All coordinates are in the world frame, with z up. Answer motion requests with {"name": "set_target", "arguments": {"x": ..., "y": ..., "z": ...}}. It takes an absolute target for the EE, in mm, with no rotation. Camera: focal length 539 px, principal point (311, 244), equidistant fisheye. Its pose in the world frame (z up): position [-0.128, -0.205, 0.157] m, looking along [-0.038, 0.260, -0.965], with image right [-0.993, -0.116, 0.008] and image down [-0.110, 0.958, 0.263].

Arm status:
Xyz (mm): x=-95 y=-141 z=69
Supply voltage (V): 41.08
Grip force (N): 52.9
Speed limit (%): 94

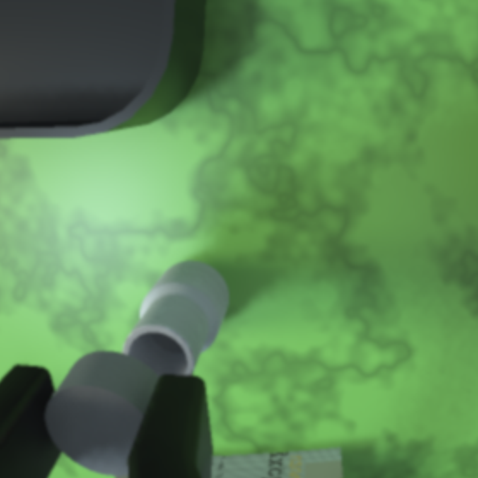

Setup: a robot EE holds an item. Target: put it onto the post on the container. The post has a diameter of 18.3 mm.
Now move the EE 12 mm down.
{"name": "set_target", "arguments": {"x": -95, "y": -141, "z": 57}}
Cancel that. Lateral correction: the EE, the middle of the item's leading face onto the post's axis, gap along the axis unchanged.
{"name": "set_target", "arguments": {"x": -99, "y": -141, "z": 69}}
